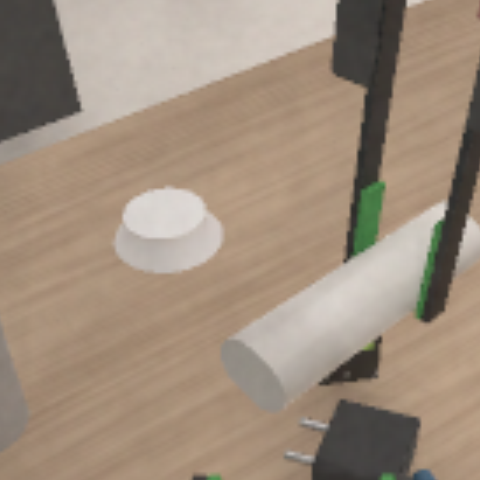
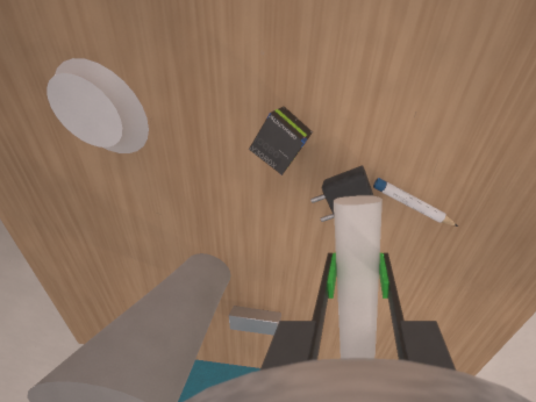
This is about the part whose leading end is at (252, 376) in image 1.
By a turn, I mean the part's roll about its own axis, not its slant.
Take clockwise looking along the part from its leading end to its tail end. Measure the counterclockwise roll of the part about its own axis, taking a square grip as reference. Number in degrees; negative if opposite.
-20
